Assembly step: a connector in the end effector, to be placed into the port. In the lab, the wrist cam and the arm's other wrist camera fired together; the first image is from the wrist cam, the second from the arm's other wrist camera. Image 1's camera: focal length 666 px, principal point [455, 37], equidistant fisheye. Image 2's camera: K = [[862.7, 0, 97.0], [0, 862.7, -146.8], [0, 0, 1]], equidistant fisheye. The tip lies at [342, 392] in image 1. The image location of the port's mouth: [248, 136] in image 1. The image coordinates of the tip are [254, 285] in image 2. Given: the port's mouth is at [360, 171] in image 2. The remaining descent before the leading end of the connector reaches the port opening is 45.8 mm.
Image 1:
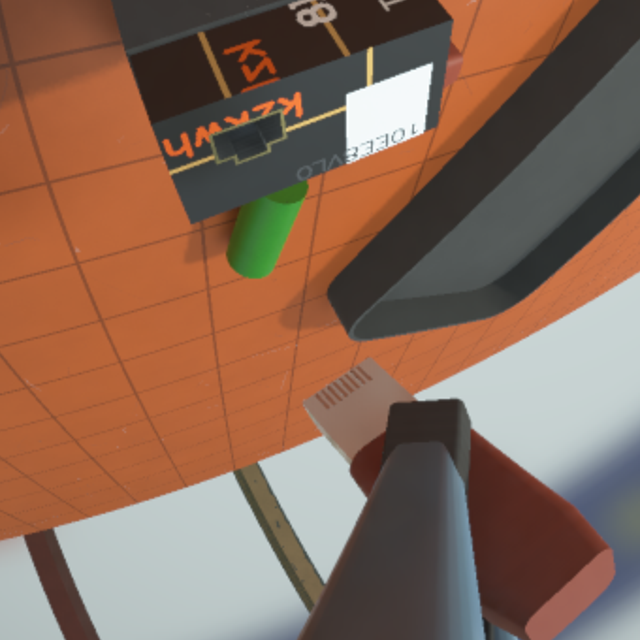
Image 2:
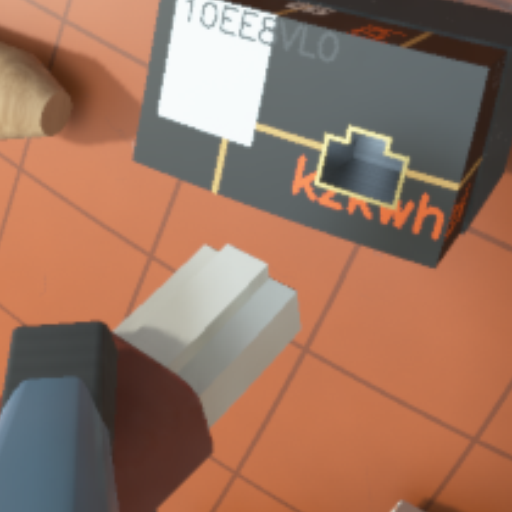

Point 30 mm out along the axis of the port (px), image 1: [322, 283]
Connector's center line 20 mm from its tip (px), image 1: [429, 478]
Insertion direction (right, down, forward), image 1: [-0.52, -0.64, 0.56]
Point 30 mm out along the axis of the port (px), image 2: [275, 237]
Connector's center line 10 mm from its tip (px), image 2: [188, 352]
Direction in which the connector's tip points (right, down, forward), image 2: [0.70, -0.41, 0.58]
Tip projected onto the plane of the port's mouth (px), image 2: [393, 169]
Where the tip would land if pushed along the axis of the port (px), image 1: [224, 152]
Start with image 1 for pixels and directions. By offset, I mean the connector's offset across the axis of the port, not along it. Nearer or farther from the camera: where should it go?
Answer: nearer
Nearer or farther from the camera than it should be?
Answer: farther
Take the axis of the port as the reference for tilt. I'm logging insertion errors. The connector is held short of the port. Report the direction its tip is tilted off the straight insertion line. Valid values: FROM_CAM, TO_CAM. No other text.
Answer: FROM_CAM
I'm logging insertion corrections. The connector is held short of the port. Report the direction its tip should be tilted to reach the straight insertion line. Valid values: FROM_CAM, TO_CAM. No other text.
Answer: TO_CAM
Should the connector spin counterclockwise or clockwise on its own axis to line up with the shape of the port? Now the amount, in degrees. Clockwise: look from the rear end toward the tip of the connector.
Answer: Clockwise, 2°
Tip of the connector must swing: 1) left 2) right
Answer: 2
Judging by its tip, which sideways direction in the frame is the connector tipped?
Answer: Left
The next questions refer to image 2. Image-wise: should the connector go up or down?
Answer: Down
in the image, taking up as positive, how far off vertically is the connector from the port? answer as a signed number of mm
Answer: +1.0 mm
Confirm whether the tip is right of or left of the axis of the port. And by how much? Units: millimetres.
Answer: Right, 5.1 mm
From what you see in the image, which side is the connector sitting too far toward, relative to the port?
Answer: The right
